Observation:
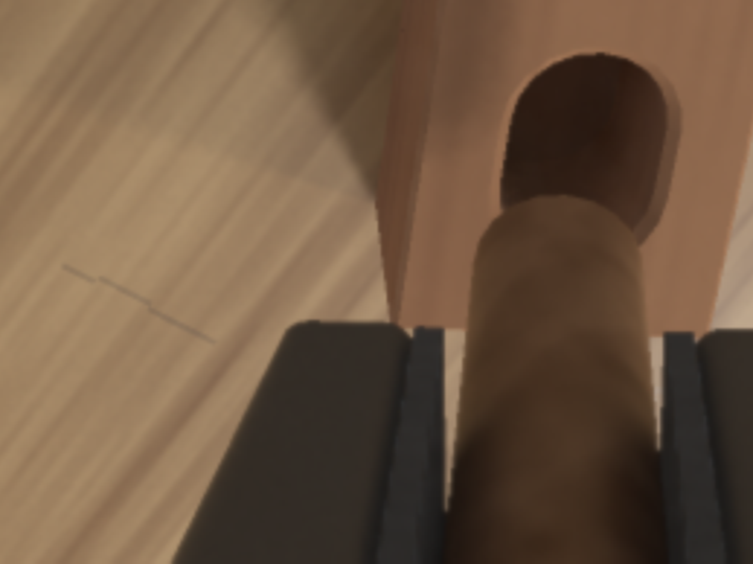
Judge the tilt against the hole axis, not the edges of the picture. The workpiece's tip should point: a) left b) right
a
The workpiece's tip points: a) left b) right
b
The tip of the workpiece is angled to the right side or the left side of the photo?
It is angled to the right side.
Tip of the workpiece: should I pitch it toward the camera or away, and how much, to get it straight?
Toward, 5°
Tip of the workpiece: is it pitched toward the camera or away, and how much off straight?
Away, 5°
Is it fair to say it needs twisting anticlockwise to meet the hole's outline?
No
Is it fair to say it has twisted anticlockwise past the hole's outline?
Yes
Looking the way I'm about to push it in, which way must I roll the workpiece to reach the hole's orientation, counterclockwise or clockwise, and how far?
Clockwise, 3°.
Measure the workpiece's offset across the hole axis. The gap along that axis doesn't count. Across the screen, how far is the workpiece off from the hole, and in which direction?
4.3 mm to the left
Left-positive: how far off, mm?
4.3 mm
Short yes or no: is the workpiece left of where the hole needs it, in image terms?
Yes
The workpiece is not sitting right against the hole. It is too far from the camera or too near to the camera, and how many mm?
Too far from the camera, by 2.0 mm.
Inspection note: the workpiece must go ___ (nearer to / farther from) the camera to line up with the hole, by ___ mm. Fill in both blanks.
Nearer to, 2.0 mm
